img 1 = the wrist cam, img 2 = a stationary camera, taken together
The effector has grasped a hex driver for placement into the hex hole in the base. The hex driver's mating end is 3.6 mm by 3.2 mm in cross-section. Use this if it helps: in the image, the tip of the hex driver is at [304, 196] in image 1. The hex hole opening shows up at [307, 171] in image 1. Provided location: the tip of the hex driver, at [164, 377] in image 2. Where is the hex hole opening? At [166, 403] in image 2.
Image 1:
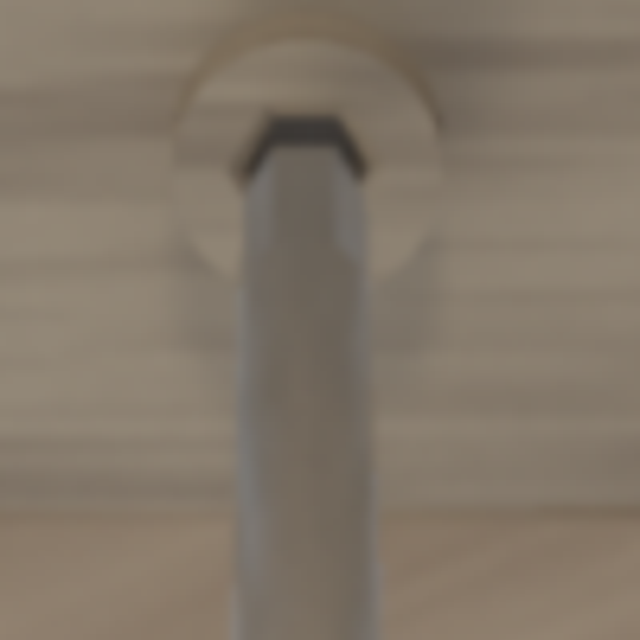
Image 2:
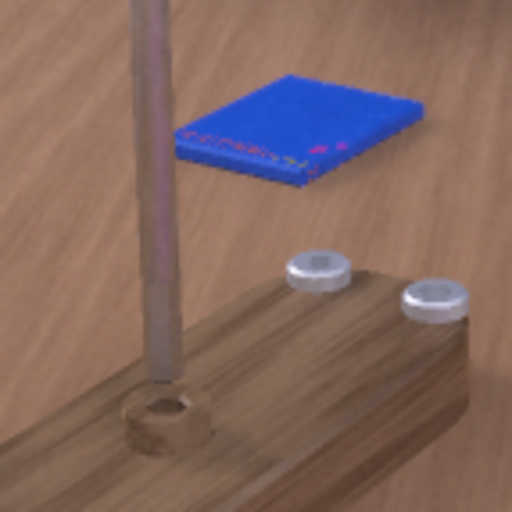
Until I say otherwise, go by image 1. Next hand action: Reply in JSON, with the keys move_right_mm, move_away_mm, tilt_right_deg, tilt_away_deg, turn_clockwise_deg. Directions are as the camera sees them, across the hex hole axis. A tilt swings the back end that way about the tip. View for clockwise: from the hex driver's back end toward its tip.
{"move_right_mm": 0.1, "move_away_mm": 0.0, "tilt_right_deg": 0, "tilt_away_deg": 0, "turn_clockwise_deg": 0}
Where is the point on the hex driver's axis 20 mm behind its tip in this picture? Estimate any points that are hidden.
[305, 413]
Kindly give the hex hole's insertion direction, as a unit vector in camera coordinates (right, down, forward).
[-0.01, -0.25, 0.97]
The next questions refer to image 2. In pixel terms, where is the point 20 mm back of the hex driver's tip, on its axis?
[156, 173]
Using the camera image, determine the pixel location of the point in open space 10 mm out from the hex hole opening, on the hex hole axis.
[162, 302]
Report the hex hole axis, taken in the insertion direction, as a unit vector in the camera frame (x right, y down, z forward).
[0.03, 0.98, 0.20]
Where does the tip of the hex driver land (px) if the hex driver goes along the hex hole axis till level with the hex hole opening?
[165, 403]
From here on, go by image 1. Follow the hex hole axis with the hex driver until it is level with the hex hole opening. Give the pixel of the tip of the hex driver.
[304, 170]
